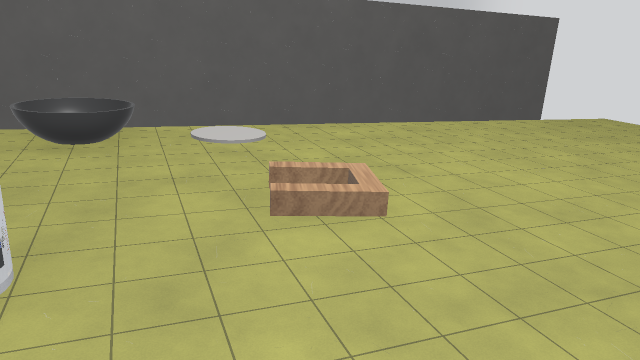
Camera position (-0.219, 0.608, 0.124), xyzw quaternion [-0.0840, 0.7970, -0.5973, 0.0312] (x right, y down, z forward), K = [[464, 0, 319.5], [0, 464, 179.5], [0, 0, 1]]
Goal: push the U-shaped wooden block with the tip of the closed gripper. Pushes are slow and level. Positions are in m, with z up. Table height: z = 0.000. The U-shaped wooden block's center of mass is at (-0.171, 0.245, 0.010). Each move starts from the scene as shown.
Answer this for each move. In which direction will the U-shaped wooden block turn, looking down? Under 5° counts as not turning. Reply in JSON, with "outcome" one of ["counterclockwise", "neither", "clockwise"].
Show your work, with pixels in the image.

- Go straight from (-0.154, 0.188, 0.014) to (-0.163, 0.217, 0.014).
Center of mass: (331, 186)
Path: (322, 163) to (326, 171)
Looking along the push, its line passes 0.001 m right of the center of mass.
That leaves almost no lever to turn it.
Answer: {"outcome": "neither"}

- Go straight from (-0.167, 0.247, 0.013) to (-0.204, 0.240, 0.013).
Center of mass: (331, 186)
Path: (326, 182) to (371, 185)
Looking along the push, its line passes 0.001 m right of the center of mass.
That leaves almost no lever to turn it.
Answer: {"outcome": "neither"}
